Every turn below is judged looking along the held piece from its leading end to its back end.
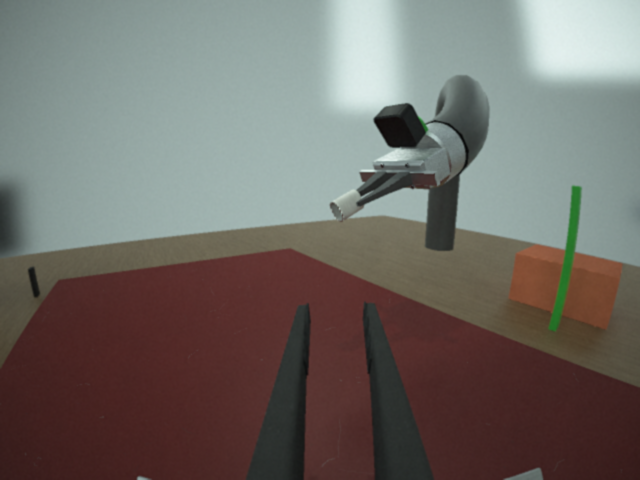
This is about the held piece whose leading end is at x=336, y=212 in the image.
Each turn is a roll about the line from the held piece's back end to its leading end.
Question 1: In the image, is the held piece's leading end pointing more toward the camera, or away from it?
Toward
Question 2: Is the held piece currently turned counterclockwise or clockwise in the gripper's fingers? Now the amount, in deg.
15° counterclockwise
